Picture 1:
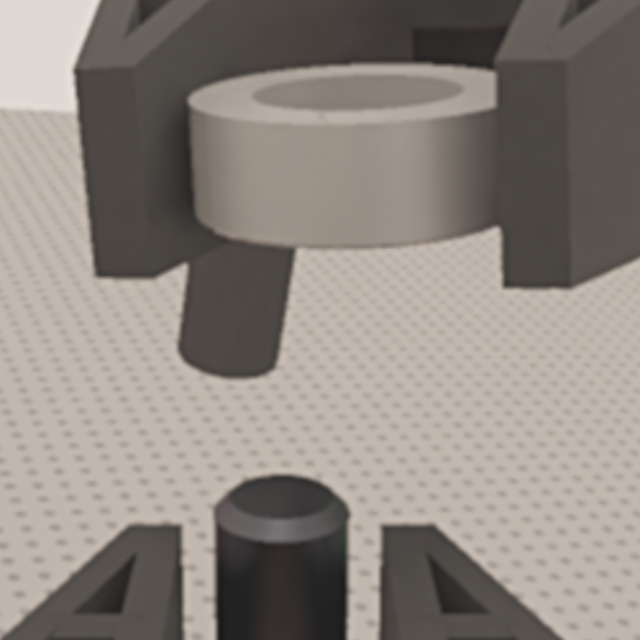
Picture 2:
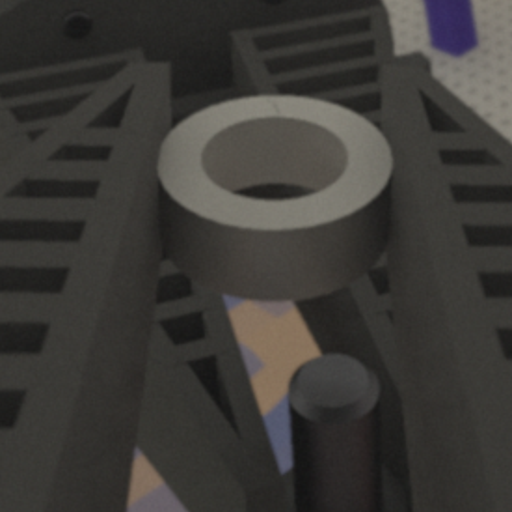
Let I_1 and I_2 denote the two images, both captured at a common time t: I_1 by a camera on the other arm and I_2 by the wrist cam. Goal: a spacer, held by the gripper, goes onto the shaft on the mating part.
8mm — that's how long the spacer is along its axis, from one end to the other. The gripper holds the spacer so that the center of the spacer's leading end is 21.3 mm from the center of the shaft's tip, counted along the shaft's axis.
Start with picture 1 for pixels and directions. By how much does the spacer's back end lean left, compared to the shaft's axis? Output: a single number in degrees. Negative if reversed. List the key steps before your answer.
Leading end at (361, 206)
10 mm back along its center line: (356, 61)
If it were straight, that would be at (363, 61)
The difference has a component of 6.6 px left
At about 15.0 px/mm, that's 6.6 / 15.0 = 0.4 mm
Its back end leans asin(0.4 / 10) = 2° that way, so its leading end points right
Answer: 2
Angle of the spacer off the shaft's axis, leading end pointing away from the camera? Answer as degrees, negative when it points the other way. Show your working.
Leading end at (361, 206)
10 mm back along its center line: (356, 61)
If it were straight, that would be at (363, 61)
The difference has a component of 0.4 px farther from the camera
At about 2.51 px/mm, that's 0.4 / 2.51 = 0.2 mm
Its back end leans asin(0.2 / 10) = 1° that way, so its leading end points closer to the camera
Answer: -1
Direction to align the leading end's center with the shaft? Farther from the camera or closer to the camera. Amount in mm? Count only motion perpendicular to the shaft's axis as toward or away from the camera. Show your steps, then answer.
Picture 1: leading end at (361, 206), shaft at (281, 495)
Picture 2: leading end at (275, 225), shaft at (332, 379)
Let g be the gap along the axis, d the offset away from picture 1's camera, and s the offset to the right in picture 1
s ≈ 5.4 mm
In picture 1 it looks 19.5 mm out along the axis: 0.9 g + 0.43 d - 0.01 s = 19.5
In picture 2 it looks 14.1 mm out along the axis: 0.73 g - 0.66 d - 0.18 s = 14.1
Solving: g = 21.4 mm, d = 0.8 mm
Answer: 0.8 mm closer
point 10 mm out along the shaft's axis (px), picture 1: (281, 364)
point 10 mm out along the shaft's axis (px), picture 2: (329, 302)
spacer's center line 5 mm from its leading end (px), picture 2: (274, 182)
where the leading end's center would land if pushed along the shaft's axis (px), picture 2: (286, 396)
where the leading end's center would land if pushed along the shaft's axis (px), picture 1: (356, 492)
